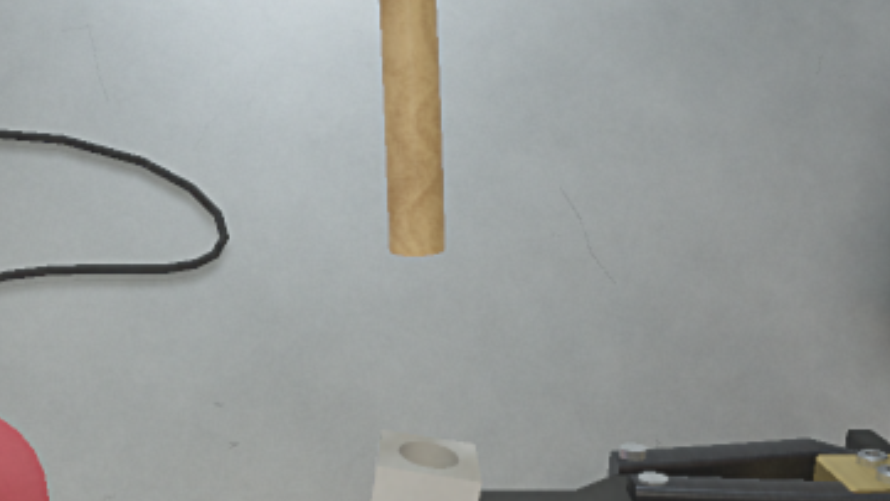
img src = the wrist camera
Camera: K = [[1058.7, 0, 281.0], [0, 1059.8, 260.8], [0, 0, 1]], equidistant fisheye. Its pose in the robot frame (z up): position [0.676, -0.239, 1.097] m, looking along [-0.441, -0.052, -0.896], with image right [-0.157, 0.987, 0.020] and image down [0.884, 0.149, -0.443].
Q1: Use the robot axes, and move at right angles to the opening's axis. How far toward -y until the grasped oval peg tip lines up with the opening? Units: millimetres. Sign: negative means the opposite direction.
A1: -5.1

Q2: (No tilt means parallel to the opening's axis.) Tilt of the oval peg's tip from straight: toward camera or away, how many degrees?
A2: Away, 3.3°

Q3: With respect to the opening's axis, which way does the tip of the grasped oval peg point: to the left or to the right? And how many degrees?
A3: right, 10.5°

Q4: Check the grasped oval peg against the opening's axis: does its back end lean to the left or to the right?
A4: left

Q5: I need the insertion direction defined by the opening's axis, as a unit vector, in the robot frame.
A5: [0.82, 0.00, -0.57]

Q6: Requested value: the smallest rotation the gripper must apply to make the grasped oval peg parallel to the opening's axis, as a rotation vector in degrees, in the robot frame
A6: [-6, -2, -9]

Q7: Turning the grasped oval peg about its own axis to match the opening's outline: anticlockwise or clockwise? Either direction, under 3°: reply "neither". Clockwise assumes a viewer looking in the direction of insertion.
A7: neither

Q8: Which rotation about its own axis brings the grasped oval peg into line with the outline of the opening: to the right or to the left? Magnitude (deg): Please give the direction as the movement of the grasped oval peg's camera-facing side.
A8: left, 0.3°

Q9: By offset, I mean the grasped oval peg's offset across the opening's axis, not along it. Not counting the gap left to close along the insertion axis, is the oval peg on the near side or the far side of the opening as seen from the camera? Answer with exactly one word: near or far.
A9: far

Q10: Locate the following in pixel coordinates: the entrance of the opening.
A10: [429, 454]

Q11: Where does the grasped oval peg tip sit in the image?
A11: [417, 249]

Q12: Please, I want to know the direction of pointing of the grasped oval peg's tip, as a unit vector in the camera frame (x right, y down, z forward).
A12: [0.05, 0.98, 0.17]

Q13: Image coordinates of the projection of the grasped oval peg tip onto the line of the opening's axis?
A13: [462, 268]

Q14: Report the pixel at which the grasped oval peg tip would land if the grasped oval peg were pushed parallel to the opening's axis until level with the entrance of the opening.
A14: [388, 422]
